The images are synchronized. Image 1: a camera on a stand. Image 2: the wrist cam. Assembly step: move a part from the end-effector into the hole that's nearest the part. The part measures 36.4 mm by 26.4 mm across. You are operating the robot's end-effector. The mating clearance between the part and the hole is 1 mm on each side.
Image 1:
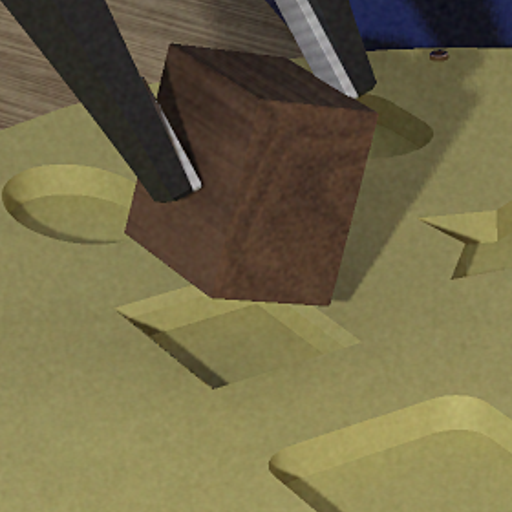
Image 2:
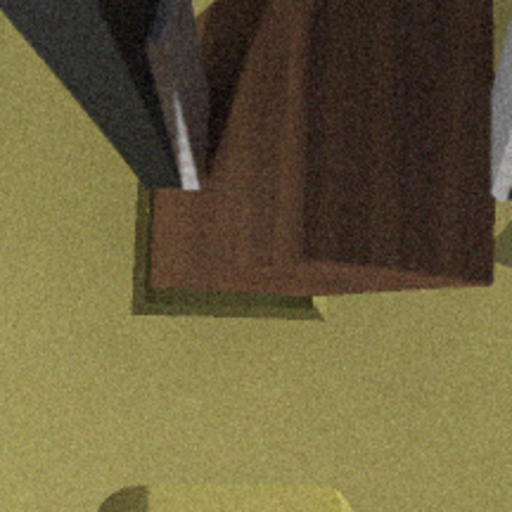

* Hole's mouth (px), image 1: [236, 325]
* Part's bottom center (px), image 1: [225, 270]
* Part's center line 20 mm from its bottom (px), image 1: [249, 172]
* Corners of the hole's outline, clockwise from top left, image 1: [126, 309], [253, 271], [348, 341], [216, 382]
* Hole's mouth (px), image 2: [235, 190]
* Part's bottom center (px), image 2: [239, 171]
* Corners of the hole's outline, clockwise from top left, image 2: [158, 77], [323, 90], [315, 308], [144, 303]
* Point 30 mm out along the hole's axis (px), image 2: [264, 144]
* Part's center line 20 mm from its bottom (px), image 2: [312, 142]
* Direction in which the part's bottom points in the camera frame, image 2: [-0.58, -0.10, 0.81]
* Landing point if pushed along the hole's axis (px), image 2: [230, 187]
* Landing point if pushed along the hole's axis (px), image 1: [230, 325]

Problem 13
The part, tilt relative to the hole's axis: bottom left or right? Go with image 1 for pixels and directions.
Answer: Left

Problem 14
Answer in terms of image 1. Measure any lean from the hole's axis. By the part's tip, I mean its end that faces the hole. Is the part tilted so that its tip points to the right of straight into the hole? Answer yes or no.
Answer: no

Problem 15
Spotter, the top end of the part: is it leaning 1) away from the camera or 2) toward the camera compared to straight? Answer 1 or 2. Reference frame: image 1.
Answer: 1

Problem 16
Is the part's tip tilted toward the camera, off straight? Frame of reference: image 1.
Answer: Yes.

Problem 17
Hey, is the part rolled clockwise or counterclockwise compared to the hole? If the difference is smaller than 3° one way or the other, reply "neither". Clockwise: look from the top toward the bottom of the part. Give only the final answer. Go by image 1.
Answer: neither
